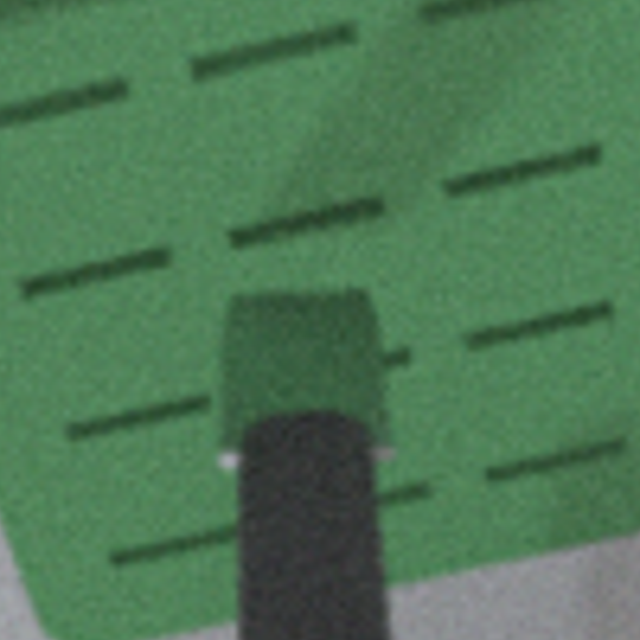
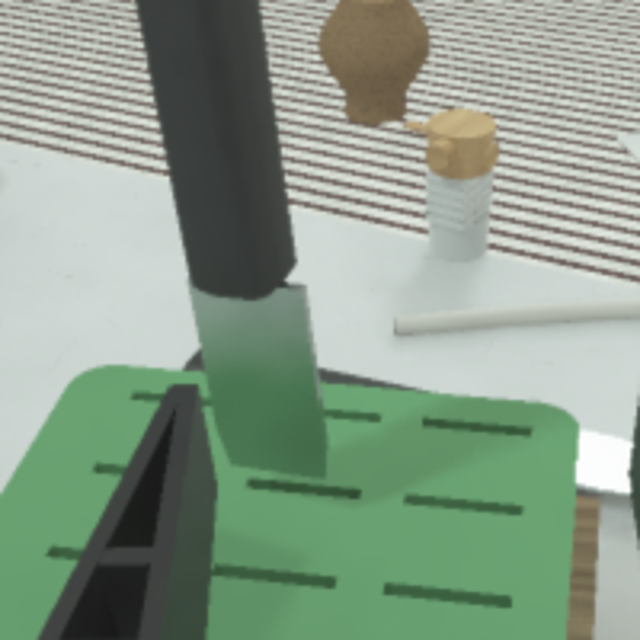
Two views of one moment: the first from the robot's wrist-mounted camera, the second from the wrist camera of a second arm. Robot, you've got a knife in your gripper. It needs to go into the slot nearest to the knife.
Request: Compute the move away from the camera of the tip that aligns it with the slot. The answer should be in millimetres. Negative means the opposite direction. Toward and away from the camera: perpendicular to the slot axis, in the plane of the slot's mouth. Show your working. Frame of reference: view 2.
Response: View 2: tip at (277, 470), slot at (303, 488)
View 1: tip at (299, 294), slot at (307, 222)
Let g be the gap along the axis, d the offset away from view 2's camera, and s the offset to the right in view 2
s ≈ -4.2 mm
In view 2 it looks 3.3 mm out along the axis: 0.76 g + 0.64 d + 0.01 s = 3.3
In view 1 it looks 8.2 mm out along the axis: 0.43 g - 0.88 d - 0.21 s = 8.2
Solving: g = 8.1 mm, d = -4.4 mm
So: 4.4

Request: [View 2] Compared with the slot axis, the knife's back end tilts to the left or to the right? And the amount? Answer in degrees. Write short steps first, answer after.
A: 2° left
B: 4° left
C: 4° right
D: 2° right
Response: Tip at (277, 470)
50 mm back along its center line: (233, 210)
If it were straight, that would be at (259, 211)
The difference has a component of 25.9 px to the left
At about 6.72 px/mm, that's 25.9 / 6.72 = 3.9 mm
Its back end leans asin(3.9 / 50) = 4° that way, so its tip points to the right
So: B

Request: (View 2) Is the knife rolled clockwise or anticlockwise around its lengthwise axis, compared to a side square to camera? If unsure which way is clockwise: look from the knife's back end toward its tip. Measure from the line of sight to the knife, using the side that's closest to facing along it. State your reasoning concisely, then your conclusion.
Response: Across its tip, its midline runs from (231, 463) to (324, 478)
Square to the camera, that would run from (227, 479) to (327, 461)
So it's rolled about 29° clockwise
So: Clockwise

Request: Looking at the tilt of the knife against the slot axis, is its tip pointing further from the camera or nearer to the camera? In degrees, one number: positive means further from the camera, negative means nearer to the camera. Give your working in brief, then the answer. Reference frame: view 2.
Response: Tip at (277, 470)
50 mm back along its center line: (233, 210)
If it were straight, that would be at (259, 211)
The difference has a component of 2.7 px further from the camera
At about 3.18 px/mm, that's 2.7 / 3.18 = 0.8 mm
Its back end leans asin(0.8 / 50) = 1° that way, so its tip points nearer to the camera
So: -1

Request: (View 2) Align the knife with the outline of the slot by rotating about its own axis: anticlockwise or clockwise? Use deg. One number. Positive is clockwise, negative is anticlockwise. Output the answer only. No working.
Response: -10
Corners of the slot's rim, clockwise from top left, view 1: (227, 231), (383, 194), (386, 214), (232, 250)
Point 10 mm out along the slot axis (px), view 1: (315, 257)
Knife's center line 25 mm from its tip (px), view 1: (303, 397)
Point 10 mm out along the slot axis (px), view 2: (300, 444)
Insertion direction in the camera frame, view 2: [0.01, 0.82, 0.57]
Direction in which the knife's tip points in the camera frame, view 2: [0.09, 0.83, 0.56]
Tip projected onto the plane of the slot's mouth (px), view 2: (280, 506)
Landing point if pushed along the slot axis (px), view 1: (293, 265)
